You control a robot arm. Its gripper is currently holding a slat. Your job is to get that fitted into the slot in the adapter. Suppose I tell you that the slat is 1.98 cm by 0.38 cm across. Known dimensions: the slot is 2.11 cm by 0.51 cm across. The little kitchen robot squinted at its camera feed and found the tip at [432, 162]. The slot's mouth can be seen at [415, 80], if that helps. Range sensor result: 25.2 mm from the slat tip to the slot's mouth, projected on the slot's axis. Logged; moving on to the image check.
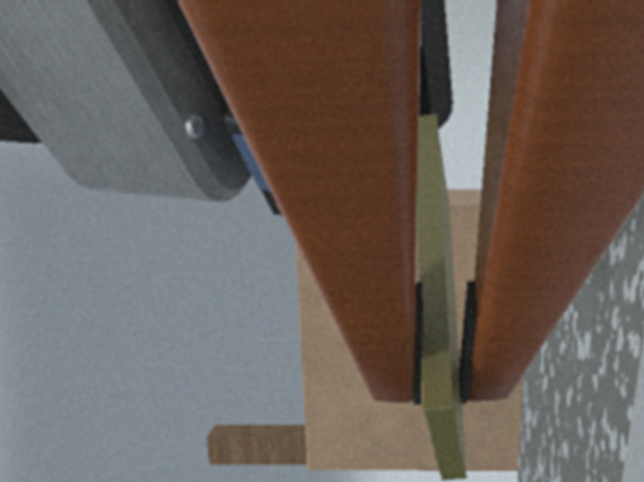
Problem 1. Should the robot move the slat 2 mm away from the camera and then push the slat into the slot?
No. Tilt the slat's back end 5° right and 5° away from the camera, pivoting on its tip. Then make that move, and slide it straight in.

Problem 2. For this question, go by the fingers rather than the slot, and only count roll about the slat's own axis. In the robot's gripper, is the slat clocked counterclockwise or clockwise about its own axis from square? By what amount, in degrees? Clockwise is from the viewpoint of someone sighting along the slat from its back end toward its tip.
Counterclockwise, 9°

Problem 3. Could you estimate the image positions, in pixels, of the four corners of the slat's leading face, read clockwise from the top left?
[413, 116], [436, 113], [449, 203], [429, 206]

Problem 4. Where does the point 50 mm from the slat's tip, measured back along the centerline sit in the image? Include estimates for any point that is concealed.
[444, 395]

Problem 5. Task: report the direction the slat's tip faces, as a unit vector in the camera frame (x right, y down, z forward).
[0.00, -0.85, 0.53]

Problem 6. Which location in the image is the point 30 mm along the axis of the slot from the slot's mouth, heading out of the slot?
[436, 192]

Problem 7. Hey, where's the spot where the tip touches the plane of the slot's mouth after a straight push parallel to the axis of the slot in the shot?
[414, 69]
